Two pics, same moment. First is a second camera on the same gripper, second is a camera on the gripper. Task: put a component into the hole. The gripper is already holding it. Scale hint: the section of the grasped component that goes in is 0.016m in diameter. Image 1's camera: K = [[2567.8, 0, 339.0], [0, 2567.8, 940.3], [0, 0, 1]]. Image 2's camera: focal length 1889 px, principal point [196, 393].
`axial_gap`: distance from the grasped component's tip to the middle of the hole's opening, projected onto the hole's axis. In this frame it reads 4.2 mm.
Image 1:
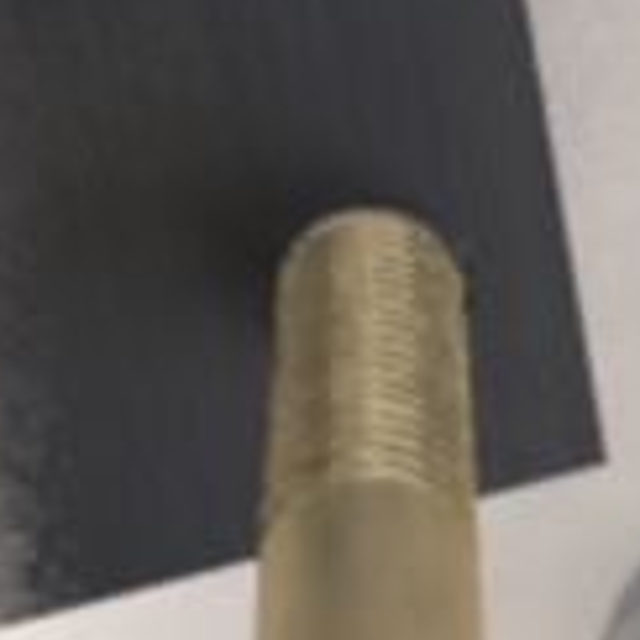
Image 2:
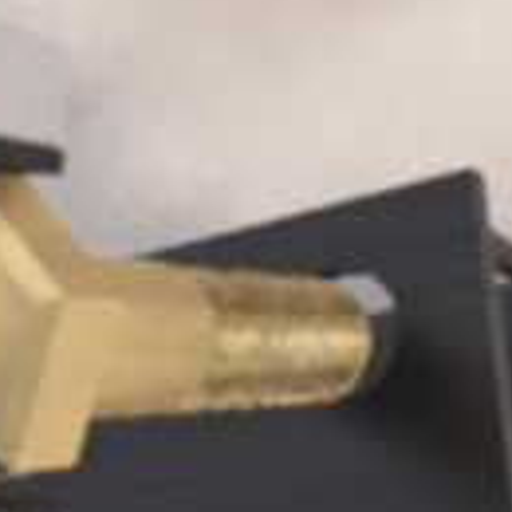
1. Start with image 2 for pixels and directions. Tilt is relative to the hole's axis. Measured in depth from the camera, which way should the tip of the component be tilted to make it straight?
Toward the camera
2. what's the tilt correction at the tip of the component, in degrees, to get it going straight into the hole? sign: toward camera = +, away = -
+11°
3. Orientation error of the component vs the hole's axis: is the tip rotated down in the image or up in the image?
up
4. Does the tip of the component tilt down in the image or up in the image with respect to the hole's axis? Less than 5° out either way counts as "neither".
up
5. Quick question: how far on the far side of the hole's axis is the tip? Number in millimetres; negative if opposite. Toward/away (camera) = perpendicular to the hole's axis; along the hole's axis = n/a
0.5
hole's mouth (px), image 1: [376, 293]
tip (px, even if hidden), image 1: [369, 295]
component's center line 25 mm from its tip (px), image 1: [369, 428]
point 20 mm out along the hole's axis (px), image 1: [419, 359]
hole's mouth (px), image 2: [336, 335]
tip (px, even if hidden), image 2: [313, 340]
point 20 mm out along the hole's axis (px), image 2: [258, 305]
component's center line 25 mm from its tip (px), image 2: [235, 338]
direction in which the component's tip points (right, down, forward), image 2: [0.41, -0.02, 0.91]
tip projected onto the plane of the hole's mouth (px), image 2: [328, 345]
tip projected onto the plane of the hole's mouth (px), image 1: [361, 282]
